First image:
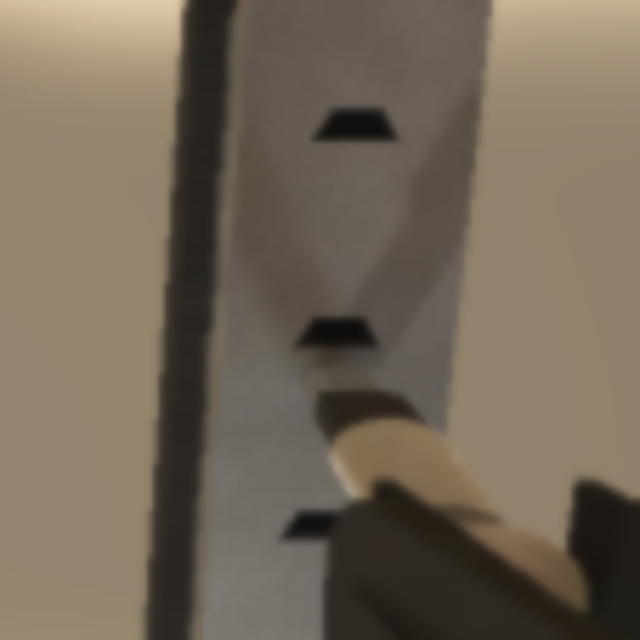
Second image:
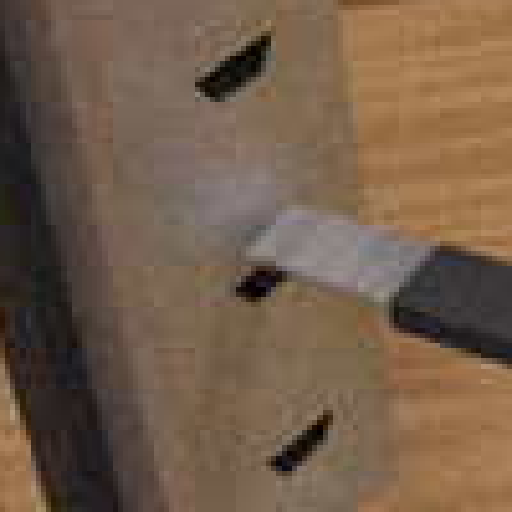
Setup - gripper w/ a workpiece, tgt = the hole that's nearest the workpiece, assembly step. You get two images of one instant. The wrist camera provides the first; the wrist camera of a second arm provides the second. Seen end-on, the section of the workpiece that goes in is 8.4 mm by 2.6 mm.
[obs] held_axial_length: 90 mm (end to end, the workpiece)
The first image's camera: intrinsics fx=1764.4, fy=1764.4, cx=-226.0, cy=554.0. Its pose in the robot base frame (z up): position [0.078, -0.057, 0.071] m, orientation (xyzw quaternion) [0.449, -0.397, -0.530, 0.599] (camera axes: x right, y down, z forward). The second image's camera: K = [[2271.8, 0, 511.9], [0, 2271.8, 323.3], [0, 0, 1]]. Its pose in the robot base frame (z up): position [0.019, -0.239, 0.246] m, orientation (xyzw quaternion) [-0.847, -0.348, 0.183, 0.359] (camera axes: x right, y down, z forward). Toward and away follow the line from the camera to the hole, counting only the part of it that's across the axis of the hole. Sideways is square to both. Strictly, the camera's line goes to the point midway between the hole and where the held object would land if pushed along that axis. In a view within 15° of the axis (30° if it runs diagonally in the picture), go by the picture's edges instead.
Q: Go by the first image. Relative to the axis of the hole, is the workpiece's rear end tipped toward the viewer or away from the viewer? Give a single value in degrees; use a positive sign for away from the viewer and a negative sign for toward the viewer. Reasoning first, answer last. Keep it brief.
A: Tip at [337, 374]
30 mm back along its center line: [378, 436]
If it were straight, that would be at [426, 427]
The difference has a component of 34.3 px toward the viewer
At about 9.24 px/mm, that's 34.3 / 9.24 = 3.7 mm
Its rear end leans asin(3.7 / 30) = 7° that way, so its tip points away from the viewer
Answer: -7
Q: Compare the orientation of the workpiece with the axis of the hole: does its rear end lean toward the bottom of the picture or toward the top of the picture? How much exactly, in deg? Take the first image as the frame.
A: Down, 6°
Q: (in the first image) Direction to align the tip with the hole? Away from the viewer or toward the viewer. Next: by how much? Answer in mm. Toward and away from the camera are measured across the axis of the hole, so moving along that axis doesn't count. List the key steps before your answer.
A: The first image: tip at [337, 374], hole at [337, 331]
The second image: tip at [270, 238], hole at [272, 274]
Let g be the gap along the axis, d the offset away from the first image's camera, and s the offset downward in the first image
s ≈ 4.4 mm
In the first image it looks 2.5 mm out along the axis: 0.34 g + 0.94 d - 0.03 s = 2.5
In the second image it looks -1.7 mm out along the axis: 0.81 g - 0.53 d - 0.25 s = -1.7
Solving: g = 0.9 mm, d = 2.5 mm
Answer: Toward, 2.5 mm
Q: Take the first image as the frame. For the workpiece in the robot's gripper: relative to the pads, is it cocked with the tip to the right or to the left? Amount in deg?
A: Right, 9°
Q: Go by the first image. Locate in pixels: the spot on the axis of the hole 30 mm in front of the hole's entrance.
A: [427, 377]
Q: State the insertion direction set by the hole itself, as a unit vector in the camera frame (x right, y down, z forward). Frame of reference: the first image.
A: [0.00, -0.28, 0.96]
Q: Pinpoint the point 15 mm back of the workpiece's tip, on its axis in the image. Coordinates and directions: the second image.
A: [404, 281]
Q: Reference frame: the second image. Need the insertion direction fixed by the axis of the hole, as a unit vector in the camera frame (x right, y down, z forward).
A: [-0.77, -0.39, 0.50]
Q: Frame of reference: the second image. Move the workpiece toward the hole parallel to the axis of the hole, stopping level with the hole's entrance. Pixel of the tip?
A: [264, 235]
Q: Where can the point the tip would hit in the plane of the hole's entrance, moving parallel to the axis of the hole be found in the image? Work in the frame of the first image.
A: [335, 373]
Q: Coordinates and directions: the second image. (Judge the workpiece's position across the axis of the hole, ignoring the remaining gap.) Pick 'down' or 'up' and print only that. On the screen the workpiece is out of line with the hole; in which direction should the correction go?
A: down
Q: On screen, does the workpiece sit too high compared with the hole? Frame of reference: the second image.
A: Yes
